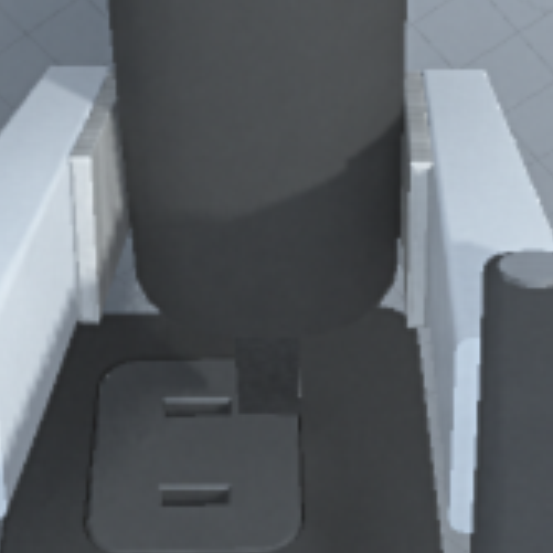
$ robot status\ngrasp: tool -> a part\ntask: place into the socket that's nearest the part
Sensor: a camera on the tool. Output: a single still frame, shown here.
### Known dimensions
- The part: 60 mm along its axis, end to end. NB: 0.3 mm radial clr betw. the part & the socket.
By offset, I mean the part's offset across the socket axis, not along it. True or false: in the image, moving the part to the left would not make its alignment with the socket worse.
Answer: True

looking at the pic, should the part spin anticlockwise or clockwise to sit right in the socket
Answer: anticlockwise

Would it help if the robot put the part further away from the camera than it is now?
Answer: No

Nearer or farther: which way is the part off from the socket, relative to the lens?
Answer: Farther
